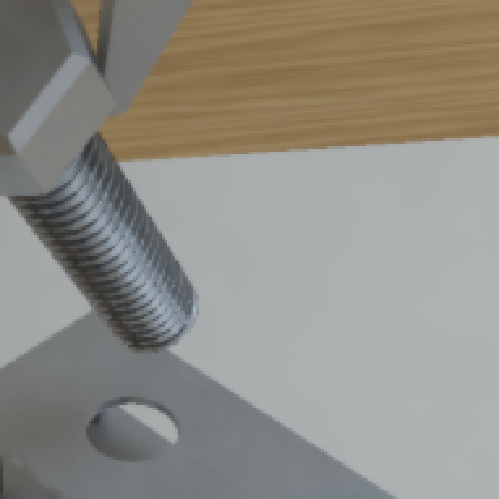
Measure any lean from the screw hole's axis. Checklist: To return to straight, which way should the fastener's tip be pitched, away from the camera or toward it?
The tip should be pitched 24° toward the camera.
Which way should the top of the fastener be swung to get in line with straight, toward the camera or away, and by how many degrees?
Away from the camera, 24°
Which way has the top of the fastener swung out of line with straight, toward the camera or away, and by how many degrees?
Toward the camera, 24°
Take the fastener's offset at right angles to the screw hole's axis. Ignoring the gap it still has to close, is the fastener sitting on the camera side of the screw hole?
No
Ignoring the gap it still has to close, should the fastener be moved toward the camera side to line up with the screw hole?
Yes
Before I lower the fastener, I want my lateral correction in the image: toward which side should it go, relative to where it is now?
The left.
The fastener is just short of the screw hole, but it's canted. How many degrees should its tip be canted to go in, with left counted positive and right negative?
+20°
